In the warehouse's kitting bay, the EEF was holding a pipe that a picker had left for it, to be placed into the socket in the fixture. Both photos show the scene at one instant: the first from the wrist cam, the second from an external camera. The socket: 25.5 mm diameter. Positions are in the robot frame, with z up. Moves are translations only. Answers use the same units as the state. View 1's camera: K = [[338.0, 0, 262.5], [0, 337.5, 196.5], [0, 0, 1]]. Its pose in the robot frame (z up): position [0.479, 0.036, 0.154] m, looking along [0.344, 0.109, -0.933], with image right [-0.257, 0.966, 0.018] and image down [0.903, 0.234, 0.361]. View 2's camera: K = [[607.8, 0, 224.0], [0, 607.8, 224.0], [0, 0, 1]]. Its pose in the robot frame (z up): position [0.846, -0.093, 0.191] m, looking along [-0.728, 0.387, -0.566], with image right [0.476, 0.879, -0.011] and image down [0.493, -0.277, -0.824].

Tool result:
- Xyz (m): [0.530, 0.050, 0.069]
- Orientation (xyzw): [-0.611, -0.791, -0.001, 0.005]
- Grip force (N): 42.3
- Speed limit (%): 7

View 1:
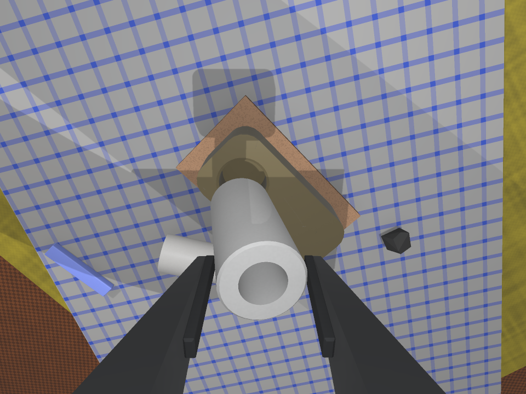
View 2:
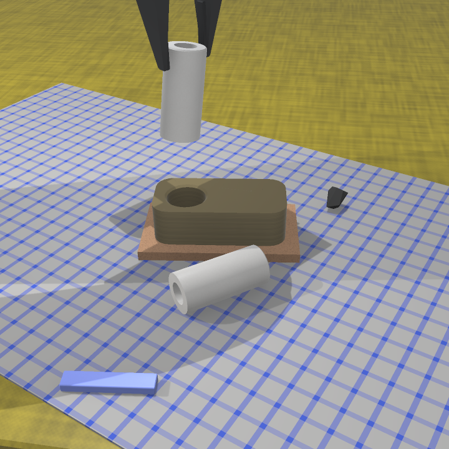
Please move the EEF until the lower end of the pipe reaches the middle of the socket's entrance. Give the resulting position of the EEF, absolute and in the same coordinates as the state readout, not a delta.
[0.534, 0.050, 0.028]
